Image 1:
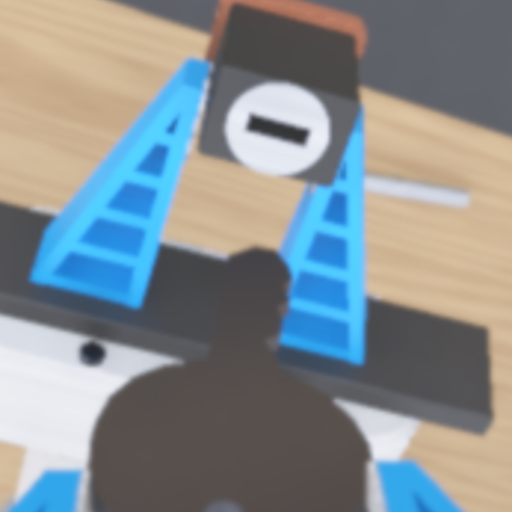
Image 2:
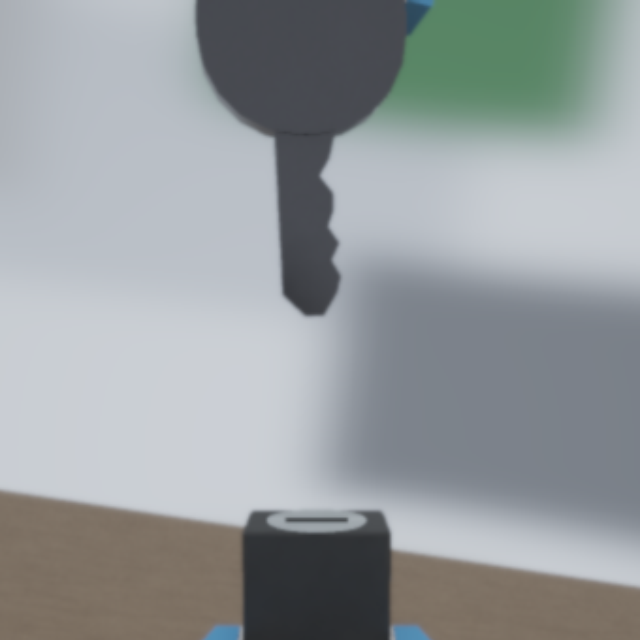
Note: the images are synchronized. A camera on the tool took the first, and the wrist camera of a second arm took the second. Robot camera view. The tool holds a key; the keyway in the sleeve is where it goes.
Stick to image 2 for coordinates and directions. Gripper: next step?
Swing the key's tail end 3 degrees right, pivoting on its tip. Twist it 7 degrees clockwise, as seen from its tail end. Shift the key 2 mm away from the camera. Then guide it straight in.
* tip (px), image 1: (263, 255)
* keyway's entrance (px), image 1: (277, 130)
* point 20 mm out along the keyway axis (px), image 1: (273, 202)
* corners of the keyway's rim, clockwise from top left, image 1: (249, 112), (312, 129), (305, 147), (243, 130)
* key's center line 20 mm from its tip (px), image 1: (248, 356)
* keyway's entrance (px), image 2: (316, 520)
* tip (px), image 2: (314, 316)
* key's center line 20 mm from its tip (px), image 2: (307, 164)
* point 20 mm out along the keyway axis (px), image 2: (316, 382)
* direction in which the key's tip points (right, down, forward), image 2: [0.05, 0.99, 0.14]
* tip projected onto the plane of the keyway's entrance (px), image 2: (314, 523)
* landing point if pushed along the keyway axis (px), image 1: (270, 143)

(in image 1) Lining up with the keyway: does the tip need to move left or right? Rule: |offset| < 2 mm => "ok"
ok

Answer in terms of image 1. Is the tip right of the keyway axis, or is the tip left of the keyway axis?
left
